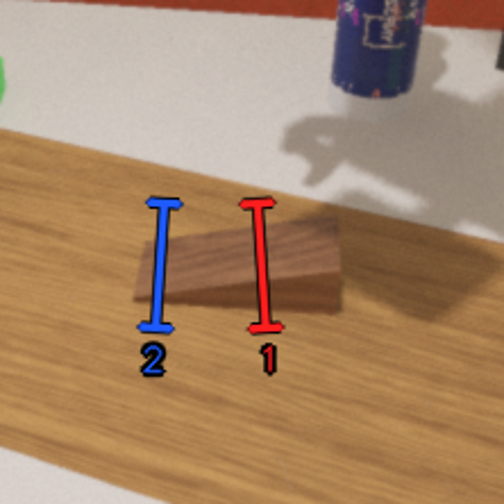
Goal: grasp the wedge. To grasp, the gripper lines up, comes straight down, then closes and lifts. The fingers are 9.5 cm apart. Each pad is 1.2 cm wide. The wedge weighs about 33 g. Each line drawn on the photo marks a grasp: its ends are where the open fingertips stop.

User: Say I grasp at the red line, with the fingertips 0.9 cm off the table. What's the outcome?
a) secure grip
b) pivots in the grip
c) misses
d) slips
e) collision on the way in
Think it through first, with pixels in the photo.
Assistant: Open fingertips: (265, 328) and (257, 203)
Way in: clear.
The fingers overlap it by 1.0 cm from their tips.
Width at the pads: 4.3 cm
Once gripped, the pads press on it head-on.
Weight: about 33 g
Center of mass: (262, 266), 0.0 cm horizontally from the middle of where it's gripped
The pads can hold that.
Answer: a
